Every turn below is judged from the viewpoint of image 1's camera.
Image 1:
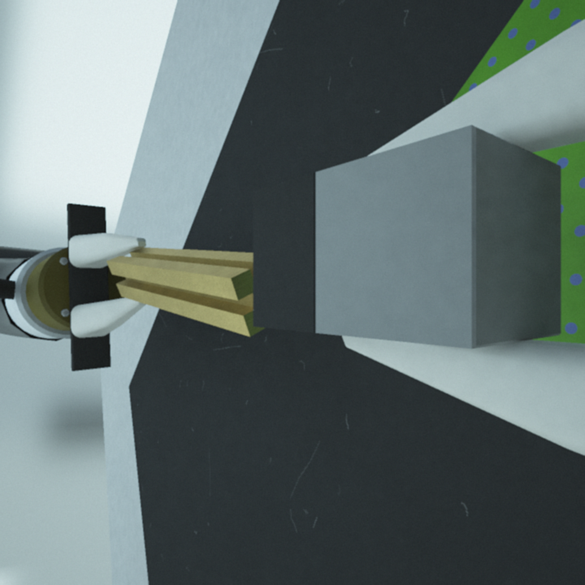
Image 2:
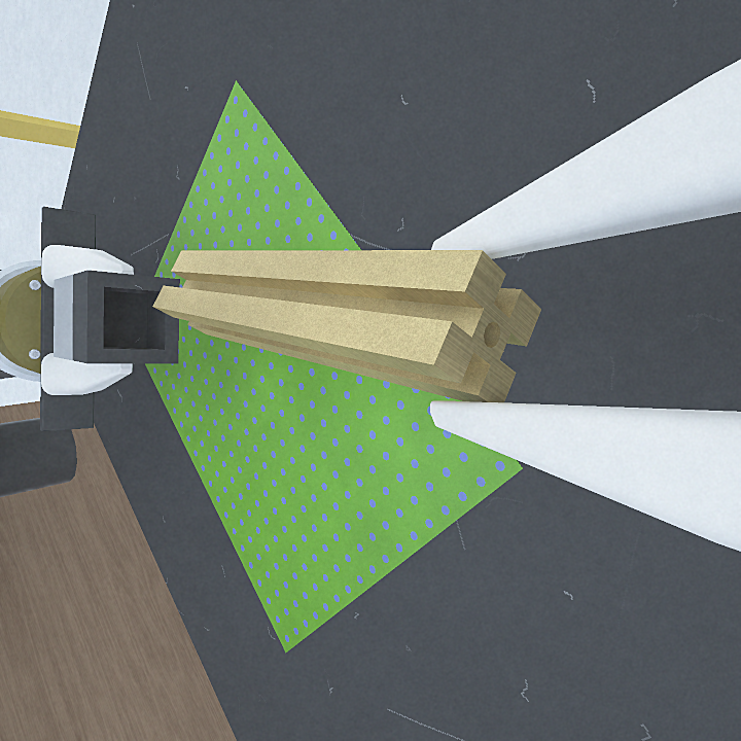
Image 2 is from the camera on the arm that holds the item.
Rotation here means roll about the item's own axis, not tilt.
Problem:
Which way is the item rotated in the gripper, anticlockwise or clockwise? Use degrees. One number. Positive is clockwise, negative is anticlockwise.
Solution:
-23
